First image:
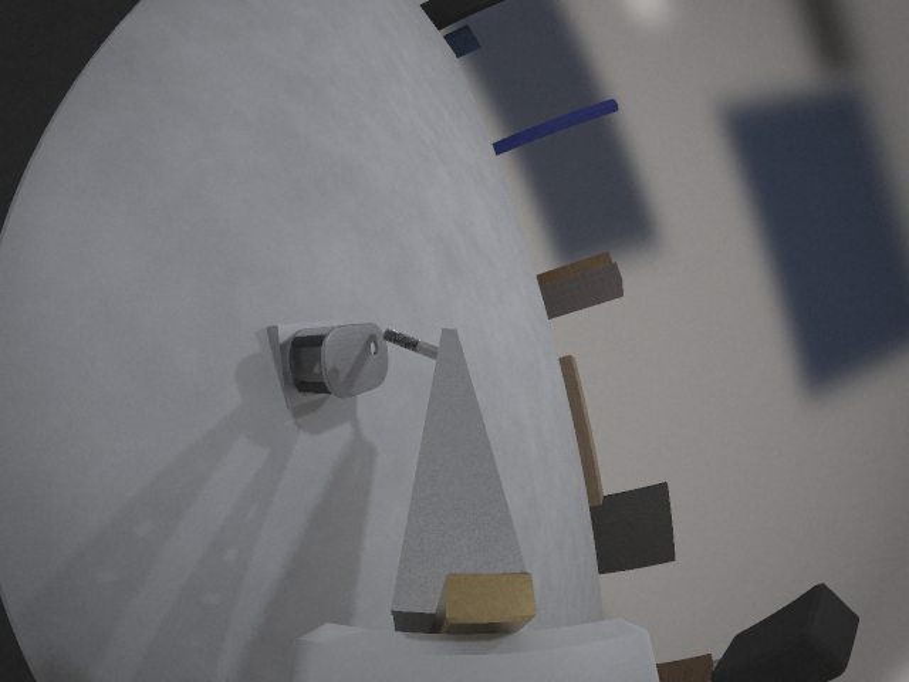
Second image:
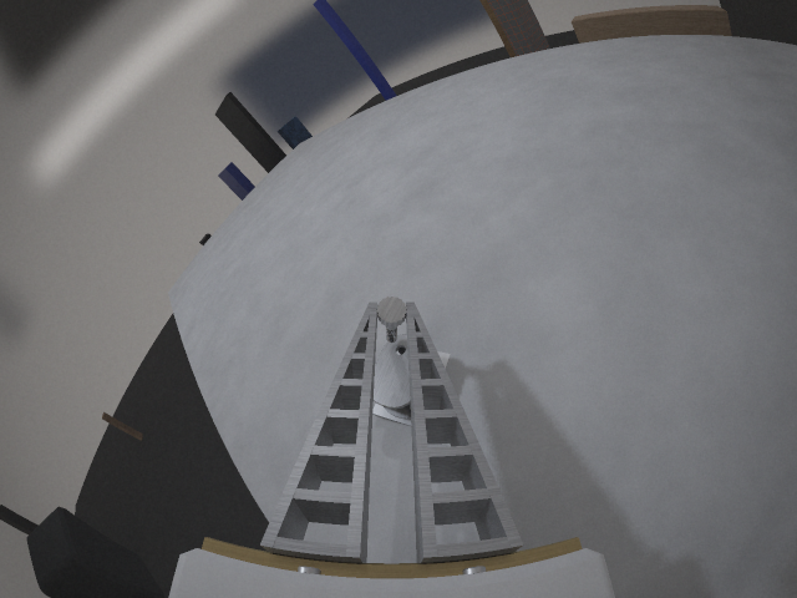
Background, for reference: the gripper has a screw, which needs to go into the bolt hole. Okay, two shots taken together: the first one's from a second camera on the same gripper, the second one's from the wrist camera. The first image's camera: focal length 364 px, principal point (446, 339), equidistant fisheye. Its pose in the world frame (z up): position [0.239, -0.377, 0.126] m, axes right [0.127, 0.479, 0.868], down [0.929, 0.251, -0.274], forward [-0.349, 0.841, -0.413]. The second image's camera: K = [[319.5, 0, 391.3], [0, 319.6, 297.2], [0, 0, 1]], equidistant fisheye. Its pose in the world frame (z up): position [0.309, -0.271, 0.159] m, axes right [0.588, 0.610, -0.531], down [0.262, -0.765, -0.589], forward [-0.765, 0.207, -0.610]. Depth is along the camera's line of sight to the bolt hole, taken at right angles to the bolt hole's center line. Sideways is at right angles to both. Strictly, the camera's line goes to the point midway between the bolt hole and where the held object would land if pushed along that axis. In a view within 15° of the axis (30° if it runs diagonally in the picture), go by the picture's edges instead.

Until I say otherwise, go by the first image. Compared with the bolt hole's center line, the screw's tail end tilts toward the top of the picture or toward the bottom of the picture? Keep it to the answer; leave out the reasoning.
Down
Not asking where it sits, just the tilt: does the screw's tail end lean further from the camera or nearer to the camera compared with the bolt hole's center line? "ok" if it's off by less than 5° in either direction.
ok
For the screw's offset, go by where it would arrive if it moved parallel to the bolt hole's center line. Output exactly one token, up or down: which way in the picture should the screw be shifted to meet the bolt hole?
down
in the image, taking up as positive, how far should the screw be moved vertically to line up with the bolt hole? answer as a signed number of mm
-6 mm
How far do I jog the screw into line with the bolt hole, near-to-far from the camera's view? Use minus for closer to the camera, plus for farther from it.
-4 mm
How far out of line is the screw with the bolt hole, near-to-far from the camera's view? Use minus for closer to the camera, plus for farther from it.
+4 mm
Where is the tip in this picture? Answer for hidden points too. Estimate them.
(386, 334)
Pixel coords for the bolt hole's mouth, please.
(374, 347)
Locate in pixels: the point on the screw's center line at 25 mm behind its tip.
(433, 352)
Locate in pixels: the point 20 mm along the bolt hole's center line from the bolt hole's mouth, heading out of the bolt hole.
(412, 346)
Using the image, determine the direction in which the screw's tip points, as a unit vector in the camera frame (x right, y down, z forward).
[-0.88, -0.32, 0.36]
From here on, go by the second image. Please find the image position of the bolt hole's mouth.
(400, 350)
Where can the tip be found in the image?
(391, 338)
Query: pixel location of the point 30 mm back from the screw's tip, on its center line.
(391, 315)
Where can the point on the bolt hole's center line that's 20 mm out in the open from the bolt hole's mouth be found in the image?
(388, 333)
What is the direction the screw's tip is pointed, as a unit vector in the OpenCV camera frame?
[0.00, 0.50, 0.87]
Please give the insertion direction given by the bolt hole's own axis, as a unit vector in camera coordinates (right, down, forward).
[0.34, 0.58, 0.74]
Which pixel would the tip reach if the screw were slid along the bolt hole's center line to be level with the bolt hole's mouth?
(394, 342)
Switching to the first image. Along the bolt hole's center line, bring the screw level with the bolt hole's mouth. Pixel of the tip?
(378, 334)
